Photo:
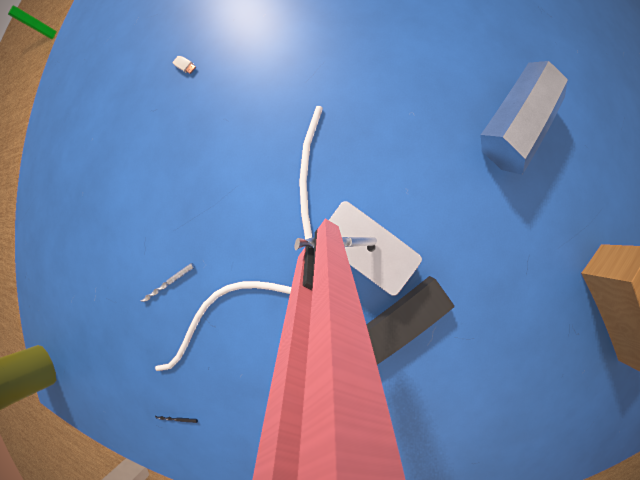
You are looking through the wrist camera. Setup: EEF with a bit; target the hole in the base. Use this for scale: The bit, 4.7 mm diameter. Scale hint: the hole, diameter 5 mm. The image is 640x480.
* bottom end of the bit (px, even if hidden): [373, 241]
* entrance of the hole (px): [371, 247]
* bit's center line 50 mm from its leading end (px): [321, 243]
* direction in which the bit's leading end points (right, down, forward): [0.57, -0.01, 0.82]
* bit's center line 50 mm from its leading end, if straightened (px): [380, 243]
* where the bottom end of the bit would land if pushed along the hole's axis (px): [373, 240]
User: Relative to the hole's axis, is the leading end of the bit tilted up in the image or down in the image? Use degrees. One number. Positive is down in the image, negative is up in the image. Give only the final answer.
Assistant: 0.0
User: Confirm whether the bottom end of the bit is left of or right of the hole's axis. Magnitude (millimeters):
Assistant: right, 1.0 mm
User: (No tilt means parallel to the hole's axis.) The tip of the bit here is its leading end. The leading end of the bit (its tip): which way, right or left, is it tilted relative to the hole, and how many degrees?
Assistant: Right, 27.3°
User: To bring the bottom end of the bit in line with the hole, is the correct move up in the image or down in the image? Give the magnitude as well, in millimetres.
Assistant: down, 3.7 mm
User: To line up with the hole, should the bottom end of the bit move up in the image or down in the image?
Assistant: down
